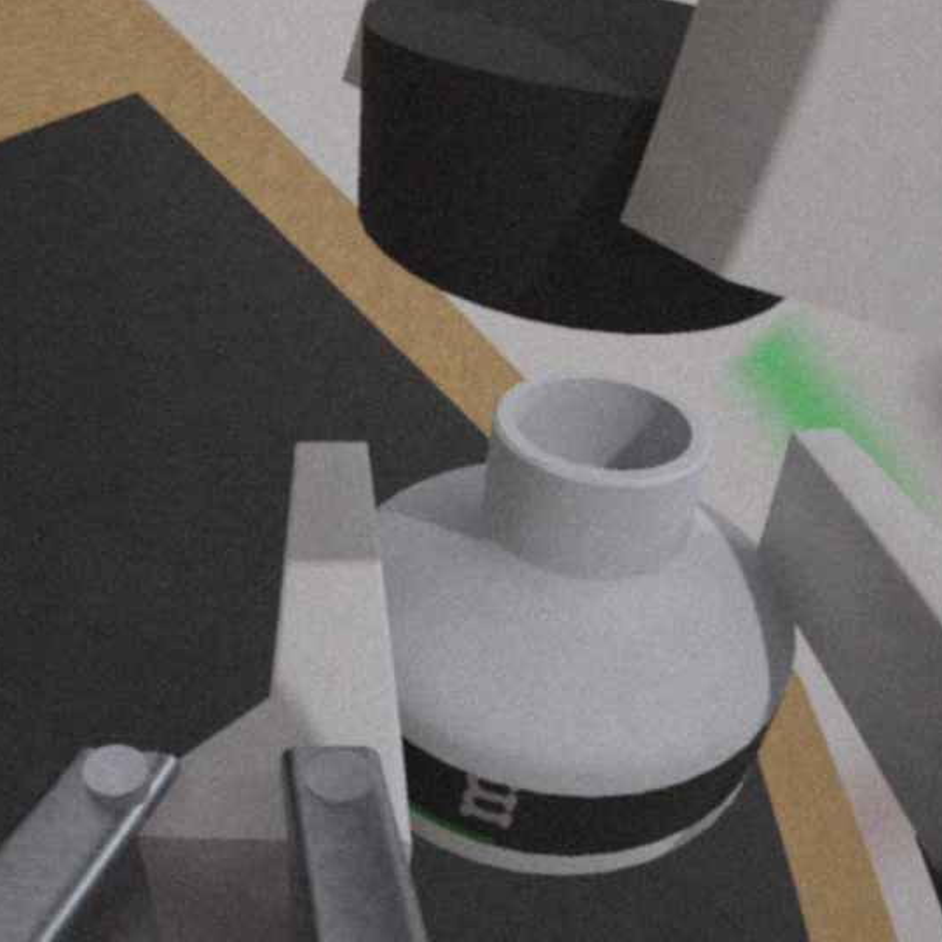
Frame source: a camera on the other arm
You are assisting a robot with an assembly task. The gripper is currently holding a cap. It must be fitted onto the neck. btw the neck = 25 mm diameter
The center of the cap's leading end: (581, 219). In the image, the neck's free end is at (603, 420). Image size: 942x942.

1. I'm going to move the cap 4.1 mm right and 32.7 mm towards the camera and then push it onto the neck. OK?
No. That move goes the wrong way. Tilt the cap's rear end 2° left and 6° away from the camera, pivoting on its leading end. Move the cap 4.1 mm right and 32.7 mm away from the camera. Then slide it straight on.

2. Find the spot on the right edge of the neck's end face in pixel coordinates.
(707, 436)

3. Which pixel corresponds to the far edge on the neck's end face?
(608, 373)

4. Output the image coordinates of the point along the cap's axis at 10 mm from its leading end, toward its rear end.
(600, 74)

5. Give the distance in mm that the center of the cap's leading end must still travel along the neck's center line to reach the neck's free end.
32.6 mm

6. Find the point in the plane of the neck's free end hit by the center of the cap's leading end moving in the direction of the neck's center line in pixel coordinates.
(526, 601)

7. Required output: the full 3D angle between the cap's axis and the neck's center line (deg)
7
